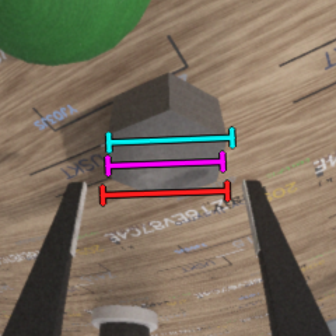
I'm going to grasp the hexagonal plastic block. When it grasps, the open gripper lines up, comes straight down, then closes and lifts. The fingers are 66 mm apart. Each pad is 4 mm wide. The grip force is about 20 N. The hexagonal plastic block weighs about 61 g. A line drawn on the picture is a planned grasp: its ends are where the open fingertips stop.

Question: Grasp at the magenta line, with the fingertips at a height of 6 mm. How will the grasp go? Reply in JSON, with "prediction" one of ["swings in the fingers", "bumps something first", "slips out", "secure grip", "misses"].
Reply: {"prediction": "slips out"}
